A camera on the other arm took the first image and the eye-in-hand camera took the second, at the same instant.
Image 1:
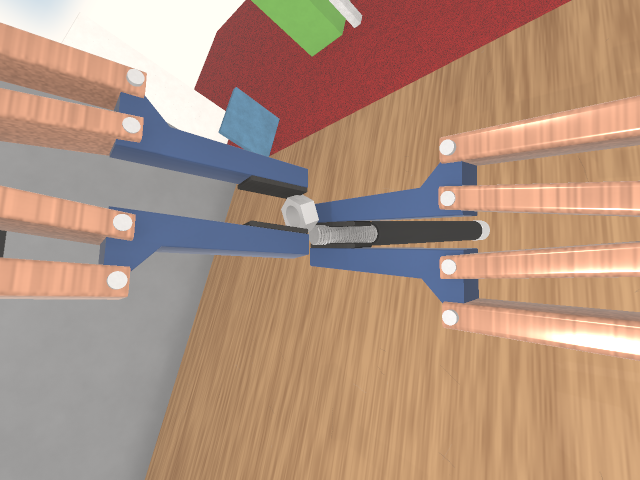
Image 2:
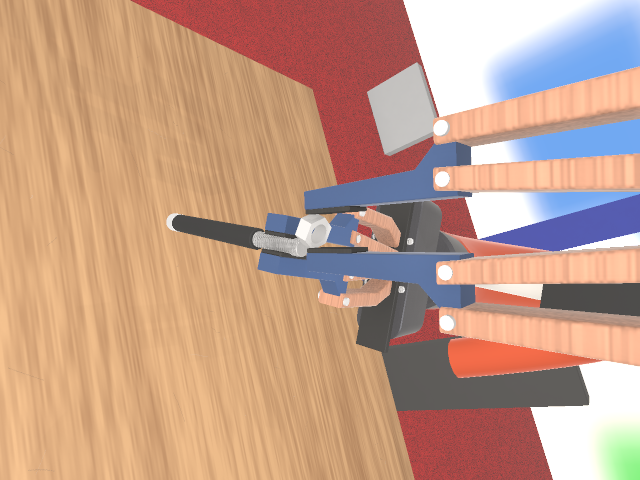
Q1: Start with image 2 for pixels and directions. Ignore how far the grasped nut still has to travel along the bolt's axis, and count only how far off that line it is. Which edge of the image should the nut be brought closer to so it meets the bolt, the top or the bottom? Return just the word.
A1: bottom
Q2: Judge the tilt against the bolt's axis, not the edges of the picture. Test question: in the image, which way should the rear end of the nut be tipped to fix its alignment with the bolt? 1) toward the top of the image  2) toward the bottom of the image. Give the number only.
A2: 1
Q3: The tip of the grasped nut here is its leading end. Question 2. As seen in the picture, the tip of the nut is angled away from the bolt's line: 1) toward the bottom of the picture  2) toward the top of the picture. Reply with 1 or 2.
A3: 2
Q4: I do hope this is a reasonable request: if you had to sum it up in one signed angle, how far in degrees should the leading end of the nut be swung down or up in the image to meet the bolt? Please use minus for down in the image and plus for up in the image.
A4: -16°
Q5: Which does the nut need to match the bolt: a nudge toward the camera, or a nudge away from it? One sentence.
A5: It needs a nudge away from the camera.
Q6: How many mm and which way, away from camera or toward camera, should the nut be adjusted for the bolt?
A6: 1 mm away from the camera.
